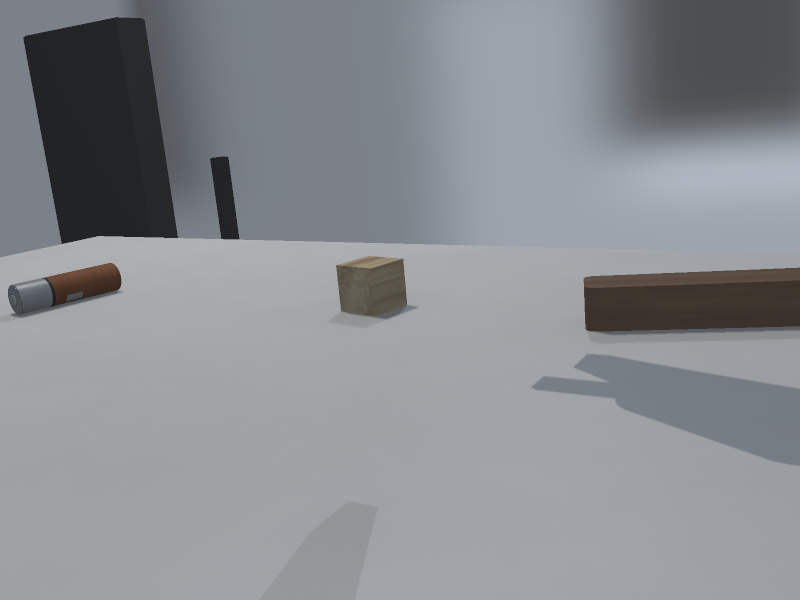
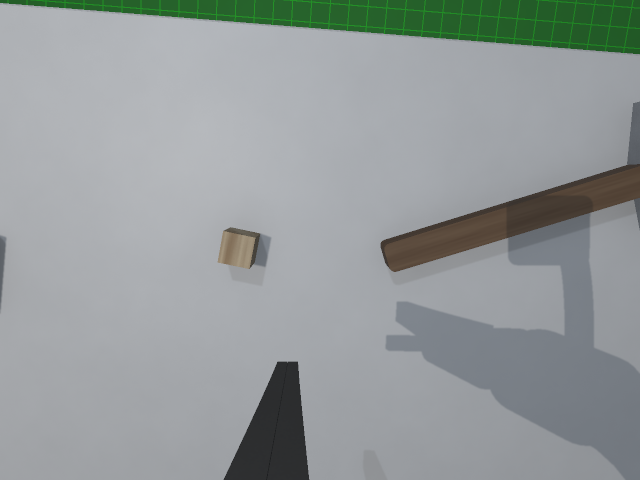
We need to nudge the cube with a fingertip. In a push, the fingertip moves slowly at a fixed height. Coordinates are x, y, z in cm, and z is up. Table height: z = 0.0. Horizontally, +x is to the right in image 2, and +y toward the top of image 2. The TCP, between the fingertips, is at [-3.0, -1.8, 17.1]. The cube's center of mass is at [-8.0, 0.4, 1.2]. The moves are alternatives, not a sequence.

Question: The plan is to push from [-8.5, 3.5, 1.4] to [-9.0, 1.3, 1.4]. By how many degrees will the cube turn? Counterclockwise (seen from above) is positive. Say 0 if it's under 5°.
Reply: 31

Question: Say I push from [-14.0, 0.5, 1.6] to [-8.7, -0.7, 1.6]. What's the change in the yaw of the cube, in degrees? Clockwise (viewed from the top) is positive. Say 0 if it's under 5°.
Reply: -25

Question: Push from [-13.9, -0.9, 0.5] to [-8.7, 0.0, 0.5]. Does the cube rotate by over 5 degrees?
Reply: Yes

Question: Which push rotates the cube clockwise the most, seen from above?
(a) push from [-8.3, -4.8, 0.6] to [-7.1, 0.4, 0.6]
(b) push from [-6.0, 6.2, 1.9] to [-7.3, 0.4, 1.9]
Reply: (b)

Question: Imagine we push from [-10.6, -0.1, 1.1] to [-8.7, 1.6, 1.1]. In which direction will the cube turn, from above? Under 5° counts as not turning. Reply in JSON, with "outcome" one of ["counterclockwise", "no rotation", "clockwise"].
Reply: {"outcome": "clockwise"}

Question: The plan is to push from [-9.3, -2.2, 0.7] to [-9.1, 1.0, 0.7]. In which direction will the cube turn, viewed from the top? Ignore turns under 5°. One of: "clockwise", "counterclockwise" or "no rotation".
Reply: clockwise

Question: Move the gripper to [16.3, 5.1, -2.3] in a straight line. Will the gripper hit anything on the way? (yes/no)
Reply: yes
